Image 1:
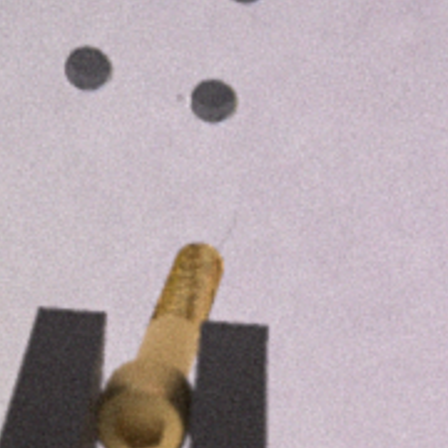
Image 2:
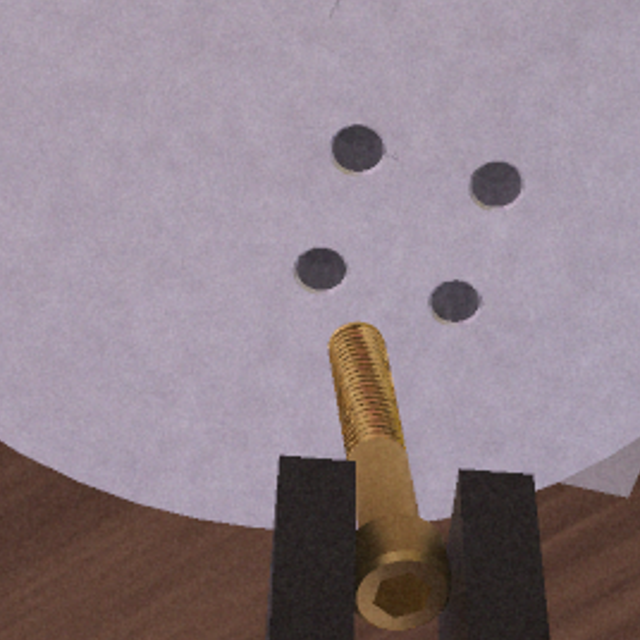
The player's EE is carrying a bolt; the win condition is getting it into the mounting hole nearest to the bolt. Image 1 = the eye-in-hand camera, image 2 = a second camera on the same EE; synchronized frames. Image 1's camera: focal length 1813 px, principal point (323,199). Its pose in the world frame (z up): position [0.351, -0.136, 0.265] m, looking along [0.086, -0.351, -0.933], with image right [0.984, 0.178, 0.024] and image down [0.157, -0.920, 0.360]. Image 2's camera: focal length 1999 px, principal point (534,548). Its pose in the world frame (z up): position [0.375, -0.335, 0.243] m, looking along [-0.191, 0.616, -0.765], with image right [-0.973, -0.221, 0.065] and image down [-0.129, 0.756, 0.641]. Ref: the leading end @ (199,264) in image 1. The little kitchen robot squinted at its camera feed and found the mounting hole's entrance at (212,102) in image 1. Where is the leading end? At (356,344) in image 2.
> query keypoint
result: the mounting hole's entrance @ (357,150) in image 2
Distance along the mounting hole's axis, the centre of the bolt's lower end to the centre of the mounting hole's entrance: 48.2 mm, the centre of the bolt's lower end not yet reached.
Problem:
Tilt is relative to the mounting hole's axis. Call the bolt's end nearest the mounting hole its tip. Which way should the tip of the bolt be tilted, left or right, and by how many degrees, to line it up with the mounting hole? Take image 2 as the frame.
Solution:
Right, 6.0 degrees
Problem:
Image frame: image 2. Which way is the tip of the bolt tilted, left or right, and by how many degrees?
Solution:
Left, 6.0 degrees
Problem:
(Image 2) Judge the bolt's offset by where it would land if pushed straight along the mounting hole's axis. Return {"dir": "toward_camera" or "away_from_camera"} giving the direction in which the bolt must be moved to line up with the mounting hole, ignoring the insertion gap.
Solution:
{"dir": "away_from_camera"}
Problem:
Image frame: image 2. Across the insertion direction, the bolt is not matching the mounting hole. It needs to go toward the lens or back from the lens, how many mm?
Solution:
Back from the lens, 4.0 mm.
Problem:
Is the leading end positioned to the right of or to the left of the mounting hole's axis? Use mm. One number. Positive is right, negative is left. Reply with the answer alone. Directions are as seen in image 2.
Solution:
-0.1
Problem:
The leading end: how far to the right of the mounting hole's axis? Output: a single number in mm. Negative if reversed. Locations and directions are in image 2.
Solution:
-0.1
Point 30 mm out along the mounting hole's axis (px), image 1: (204,177)
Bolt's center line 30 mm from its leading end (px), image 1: (156,382)
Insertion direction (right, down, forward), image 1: [-0.02, -0.36, 0.93]
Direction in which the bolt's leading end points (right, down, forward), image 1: [0.08, -0.36, 0.93]
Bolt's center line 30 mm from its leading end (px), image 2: (389,526)
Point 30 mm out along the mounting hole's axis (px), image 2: (357,282)
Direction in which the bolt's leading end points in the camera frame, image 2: [-0.17, -0.63, 0.75]
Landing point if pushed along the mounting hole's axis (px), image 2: (357,121)
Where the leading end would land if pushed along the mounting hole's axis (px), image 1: (213,129)
